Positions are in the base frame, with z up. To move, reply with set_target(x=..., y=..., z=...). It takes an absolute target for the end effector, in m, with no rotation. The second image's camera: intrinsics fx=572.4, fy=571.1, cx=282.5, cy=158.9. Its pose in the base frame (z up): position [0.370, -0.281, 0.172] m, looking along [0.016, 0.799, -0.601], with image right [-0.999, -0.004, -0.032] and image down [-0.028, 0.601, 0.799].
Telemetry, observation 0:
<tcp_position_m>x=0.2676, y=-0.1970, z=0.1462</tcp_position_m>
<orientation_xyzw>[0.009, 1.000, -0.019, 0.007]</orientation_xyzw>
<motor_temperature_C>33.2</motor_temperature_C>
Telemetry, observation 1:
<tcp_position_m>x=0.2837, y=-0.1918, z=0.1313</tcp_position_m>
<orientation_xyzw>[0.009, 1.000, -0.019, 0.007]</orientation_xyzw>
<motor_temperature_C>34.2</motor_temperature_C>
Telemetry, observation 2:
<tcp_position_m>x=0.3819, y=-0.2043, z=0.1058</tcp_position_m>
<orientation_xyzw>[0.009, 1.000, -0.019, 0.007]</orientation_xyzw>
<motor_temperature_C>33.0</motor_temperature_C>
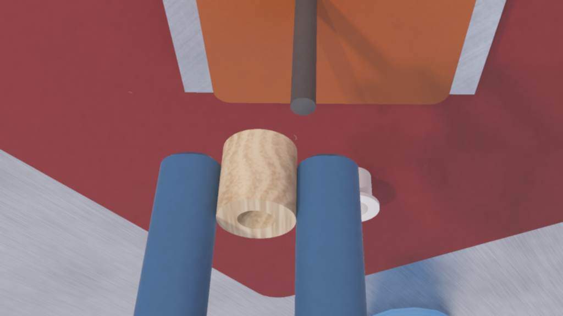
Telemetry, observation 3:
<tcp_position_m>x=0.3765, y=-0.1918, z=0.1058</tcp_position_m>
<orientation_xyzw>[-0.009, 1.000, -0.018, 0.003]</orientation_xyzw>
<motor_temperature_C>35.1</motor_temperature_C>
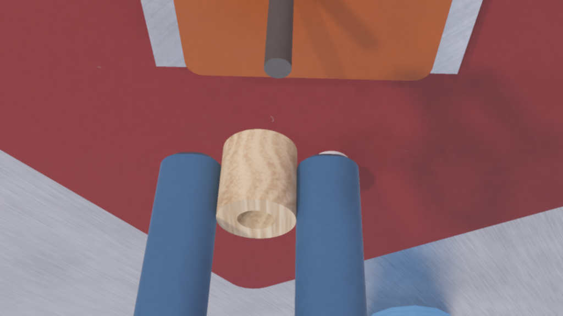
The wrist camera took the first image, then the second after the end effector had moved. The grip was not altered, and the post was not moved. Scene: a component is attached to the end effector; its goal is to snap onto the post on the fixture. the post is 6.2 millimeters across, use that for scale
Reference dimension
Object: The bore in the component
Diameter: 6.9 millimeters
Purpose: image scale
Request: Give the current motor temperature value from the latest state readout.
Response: 35.1 C
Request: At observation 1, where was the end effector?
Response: x=0.2837, y=-0.1918, z=0.1313
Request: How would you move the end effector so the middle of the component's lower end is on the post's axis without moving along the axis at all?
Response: set_target(x=0.3740, y=-0.1910, z=0.1058)
